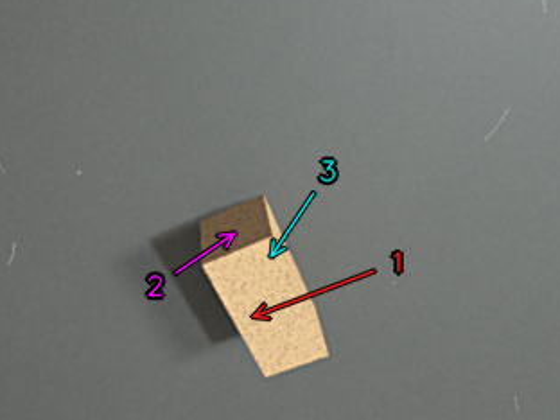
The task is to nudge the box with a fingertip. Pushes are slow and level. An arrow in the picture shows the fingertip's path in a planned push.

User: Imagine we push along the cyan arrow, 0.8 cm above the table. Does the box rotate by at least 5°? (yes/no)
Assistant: yes
